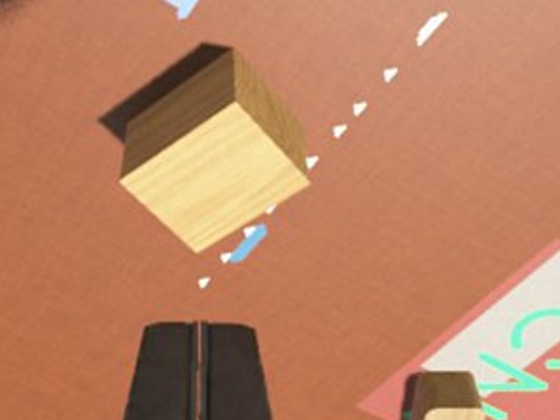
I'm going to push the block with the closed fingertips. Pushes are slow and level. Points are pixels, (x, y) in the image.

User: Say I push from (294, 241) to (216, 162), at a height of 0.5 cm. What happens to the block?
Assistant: It slides, and turns clockwise by about 25° (seen from above).
